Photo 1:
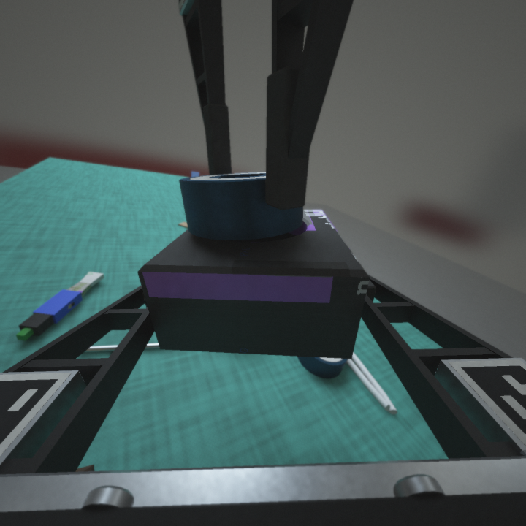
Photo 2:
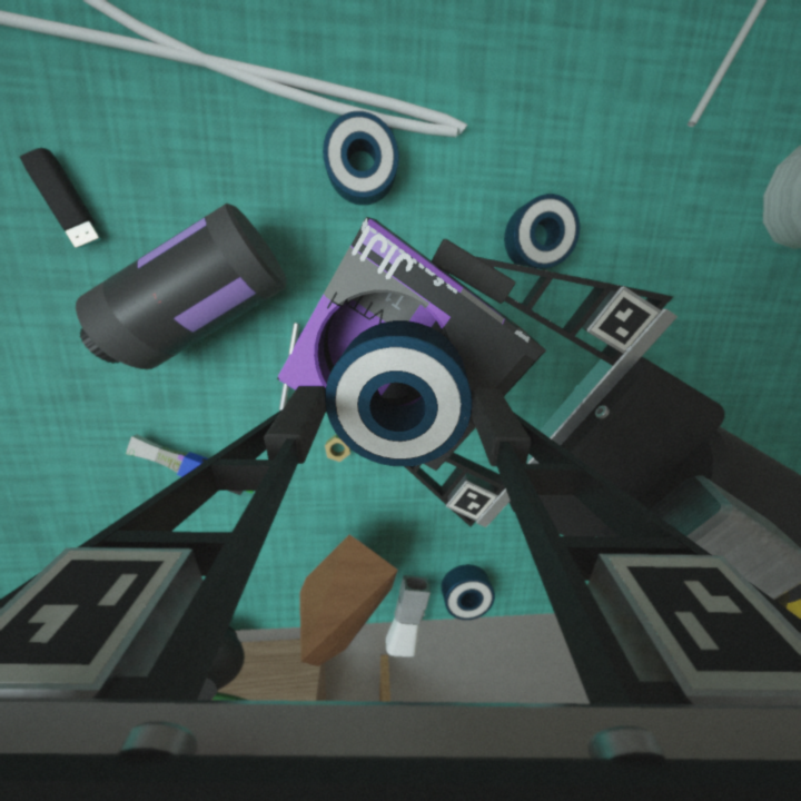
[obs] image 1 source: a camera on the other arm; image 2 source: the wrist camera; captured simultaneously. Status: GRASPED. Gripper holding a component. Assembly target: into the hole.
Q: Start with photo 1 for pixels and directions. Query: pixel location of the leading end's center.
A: [246, 222]
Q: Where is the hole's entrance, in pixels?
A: [254, 223]
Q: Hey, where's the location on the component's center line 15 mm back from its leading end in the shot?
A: [242, 179]
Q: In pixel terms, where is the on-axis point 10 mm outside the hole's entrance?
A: [254, 198]
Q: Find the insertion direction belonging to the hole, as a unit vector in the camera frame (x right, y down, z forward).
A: [0.01, 0.90, 0.44]
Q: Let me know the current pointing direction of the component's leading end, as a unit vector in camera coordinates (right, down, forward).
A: [0.04, 0.91, 0.41]
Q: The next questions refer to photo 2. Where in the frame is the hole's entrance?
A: [382, 361]
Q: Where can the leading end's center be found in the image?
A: [401, 384]
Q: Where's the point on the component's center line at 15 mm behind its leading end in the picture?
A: [397, 405]
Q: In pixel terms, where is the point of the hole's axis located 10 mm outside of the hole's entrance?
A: [380, 372]
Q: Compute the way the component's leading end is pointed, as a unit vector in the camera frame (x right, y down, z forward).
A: [0.07, -0.45, 0.89]
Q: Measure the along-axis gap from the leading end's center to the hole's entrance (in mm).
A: 3 mm
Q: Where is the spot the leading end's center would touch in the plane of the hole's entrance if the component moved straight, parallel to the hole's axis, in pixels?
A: [401, 380]
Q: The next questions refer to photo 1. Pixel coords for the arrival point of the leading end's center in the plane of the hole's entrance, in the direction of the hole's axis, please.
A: [246, 229]
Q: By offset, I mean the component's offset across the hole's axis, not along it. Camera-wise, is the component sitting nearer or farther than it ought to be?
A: nearer
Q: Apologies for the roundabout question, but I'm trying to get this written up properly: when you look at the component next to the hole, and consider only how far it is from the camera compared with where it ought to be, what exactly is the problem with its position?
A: It's too close to the camera
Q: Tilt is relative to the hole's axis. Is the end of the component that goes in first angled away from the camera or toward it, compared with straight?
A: toward
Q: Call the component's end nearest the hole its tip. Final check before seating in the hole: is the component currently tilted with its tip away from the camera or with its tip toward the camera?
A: It is tilted with its tip 2° toward the camera.
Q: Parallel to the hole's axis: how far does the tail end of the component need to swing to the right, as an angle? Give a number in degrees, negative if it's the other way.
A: +2
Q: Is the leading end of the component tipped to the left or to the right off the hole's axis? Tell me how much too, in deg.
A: Right, 2 degrees
